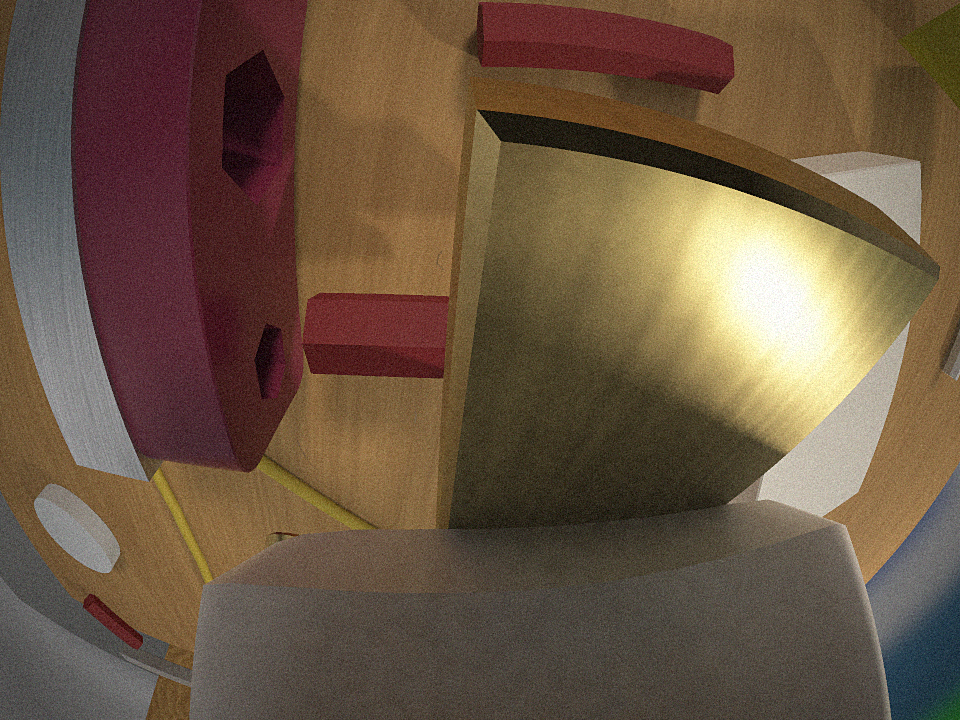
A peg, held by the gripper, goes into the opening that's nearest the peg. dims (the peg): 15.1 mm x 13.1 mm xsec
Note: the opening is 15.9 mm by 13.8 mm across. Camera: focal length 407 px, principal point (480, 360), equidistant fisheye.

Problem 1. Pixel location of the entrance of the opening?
(271, 362)
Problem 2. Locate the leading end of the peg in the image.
(315, 332)
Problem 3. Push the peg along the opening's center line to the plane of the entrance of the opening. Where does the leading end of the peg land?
(268, 330)
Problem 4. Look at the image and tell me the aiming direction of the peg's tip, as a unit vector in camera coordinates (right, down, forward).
[-0.99, -0.03, -0.11]
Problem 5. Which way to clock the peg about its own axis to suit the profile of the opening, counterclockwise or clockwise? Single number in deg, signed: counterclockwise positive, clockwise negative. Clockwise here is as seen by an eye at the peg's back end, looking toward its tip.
-21
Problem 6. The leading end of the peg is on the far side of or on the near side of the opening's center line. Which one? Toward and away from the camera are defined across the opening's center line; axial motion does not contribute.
near side
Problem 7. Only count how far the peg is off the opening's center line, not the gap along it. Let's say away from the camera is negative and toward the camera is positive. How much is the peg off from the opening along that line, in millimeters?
+2 mm
